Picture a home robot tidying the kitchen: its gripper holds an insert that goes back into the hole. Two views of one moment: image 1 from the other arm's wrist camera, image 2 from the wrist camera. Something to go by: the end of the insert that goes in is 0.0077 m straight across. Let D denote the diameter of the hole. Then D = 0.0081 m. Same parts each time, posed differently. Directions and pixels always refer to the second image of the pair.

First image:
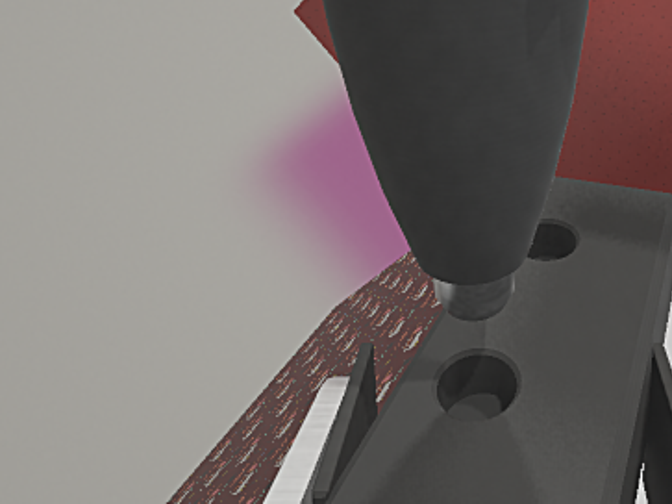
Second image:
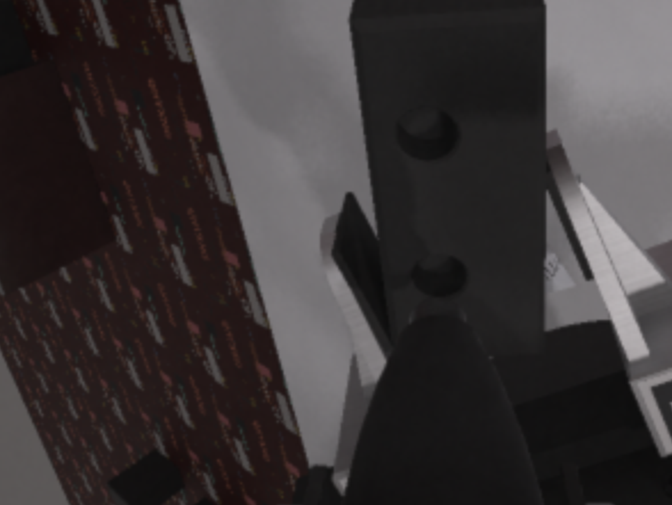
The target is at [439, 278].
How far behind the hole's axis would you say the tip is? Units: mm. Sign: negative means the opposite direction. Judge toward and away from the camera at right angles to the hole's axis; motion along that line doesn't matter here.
-1.6
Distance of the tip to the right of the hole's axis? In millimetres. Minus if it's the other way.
-0.3
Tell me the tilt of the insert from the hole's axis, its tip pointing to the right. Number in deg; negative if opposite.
-1
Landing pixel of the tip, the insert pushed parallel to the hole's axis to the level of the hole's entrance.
[437, 269]

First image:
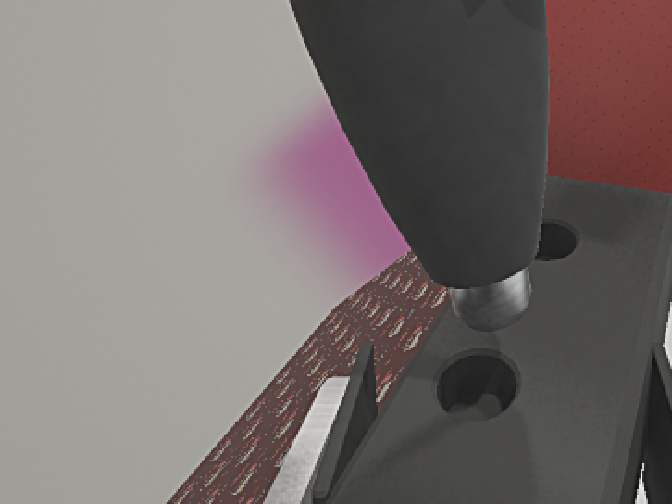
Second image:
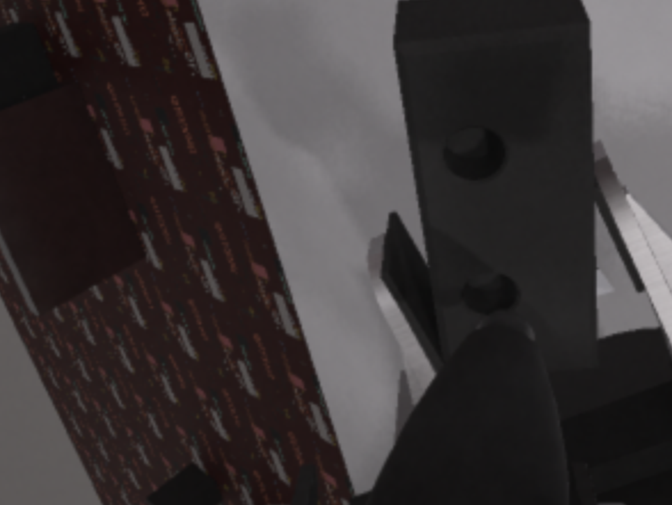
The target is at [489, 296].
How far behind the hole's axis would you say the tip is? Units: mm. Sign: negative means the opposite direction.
-1.5
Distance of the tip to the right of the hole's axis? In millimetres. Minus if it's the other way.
1.9
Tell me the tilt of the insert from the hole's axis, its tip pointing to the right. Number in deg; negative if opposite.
11
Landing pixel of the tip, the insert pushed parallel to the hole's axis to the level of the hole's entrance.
[502, 287]

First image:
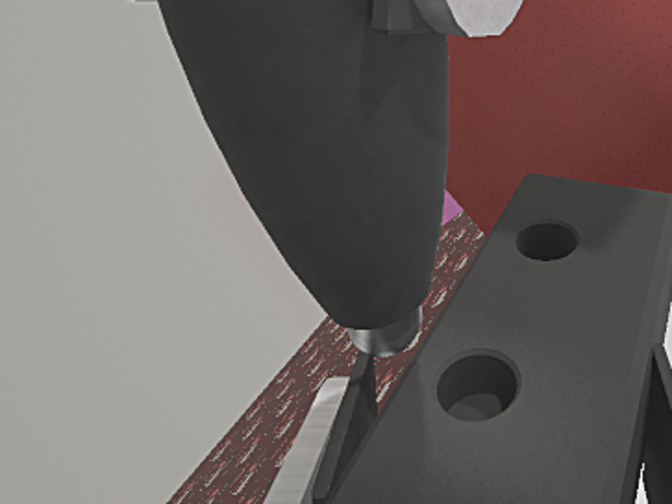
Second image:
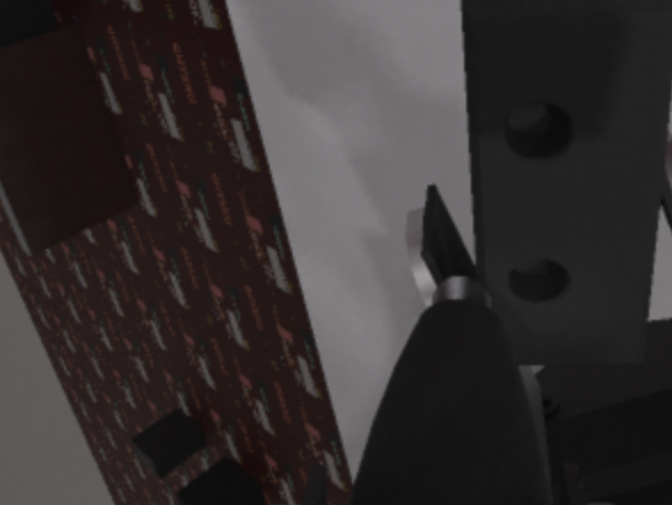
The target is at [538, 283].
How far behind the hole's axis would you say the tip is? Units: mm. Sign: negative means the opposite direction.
-1.3
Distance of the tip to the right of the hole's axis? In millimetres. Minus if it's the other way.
-10.3
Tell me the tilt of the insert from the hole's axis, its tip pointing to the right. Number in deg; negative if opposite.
2
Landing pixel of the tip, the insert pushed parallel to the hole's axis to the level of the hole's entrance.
[461, 279]

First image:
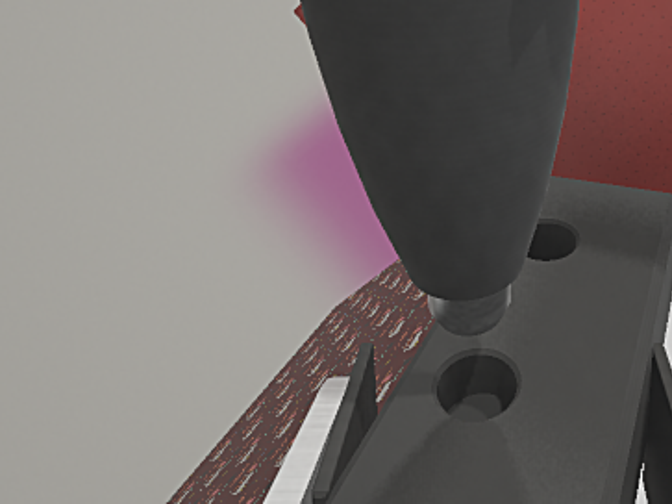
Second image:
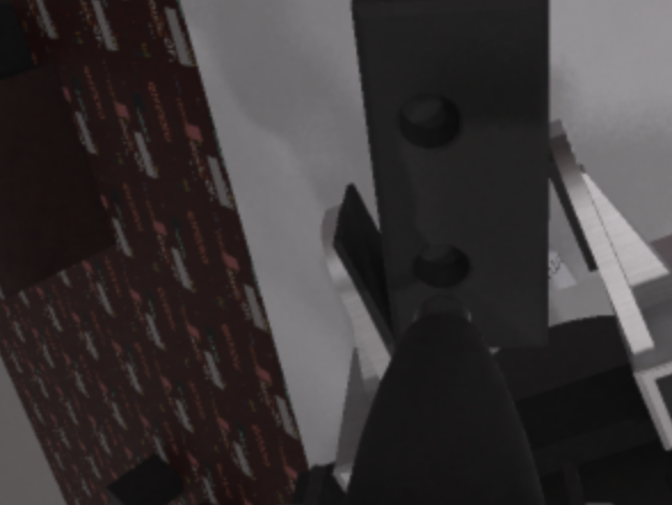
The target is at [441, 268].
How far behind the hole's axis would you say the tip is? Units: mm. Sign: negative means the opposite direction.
0.0
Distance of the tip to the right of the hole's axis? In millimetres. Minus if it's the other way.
0.0
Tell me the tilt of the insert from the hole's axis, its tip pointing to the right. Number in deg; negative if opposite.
0
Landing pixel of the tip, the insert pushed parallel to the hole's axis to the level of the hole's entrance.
[441, 268]

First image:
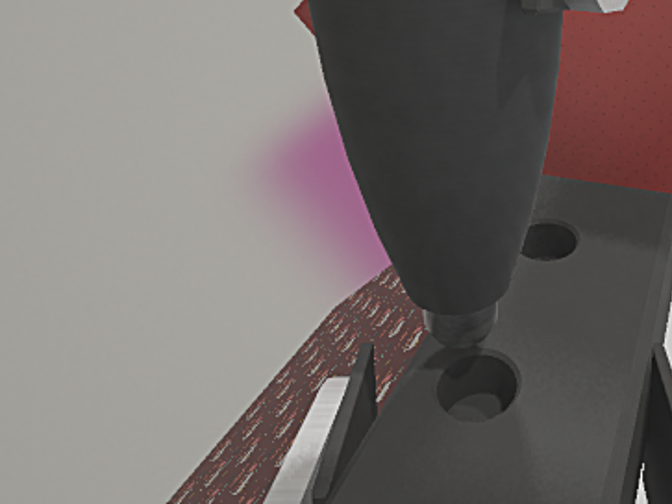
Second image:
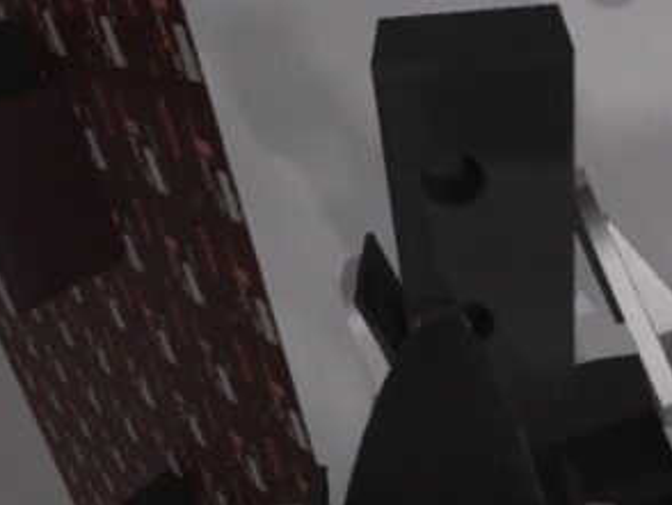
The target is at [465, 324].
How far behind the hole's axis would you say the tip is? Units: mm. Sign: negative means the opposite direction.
-3.5
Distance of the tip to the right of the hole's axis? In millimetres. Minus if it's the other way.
-3.2
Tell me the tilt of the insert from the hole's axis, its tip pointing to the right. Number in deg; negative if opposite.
0
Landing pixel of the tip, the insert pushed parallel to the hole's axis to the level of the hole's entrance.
[442, 306]

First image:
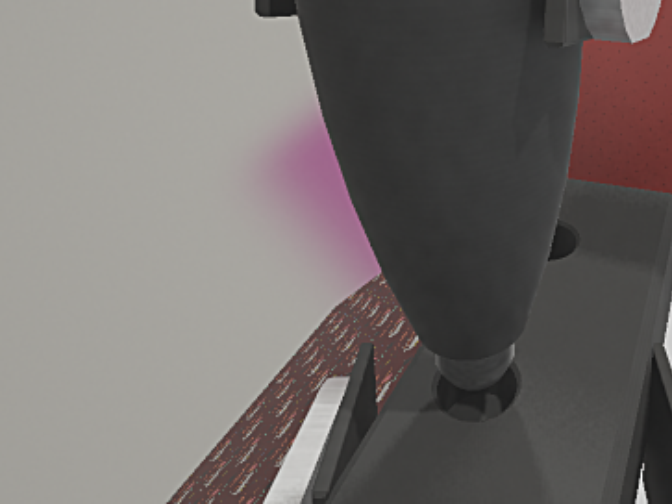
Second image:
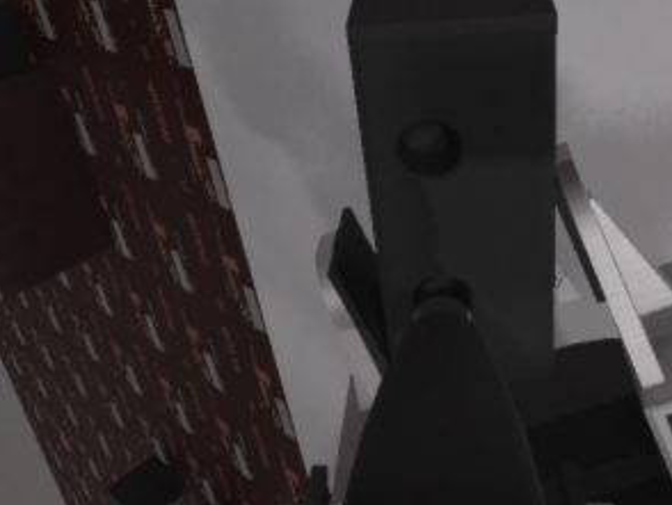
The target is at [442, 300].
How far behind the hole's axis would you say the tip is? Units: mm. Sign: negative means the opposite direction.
-0.1
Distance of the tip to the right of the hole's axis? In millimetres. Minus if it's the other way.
0.0
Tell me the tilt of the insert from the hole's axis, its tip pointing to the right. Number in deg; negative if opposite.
0
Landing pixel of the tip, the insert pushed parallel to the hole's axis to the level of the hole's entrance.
[442, 300]
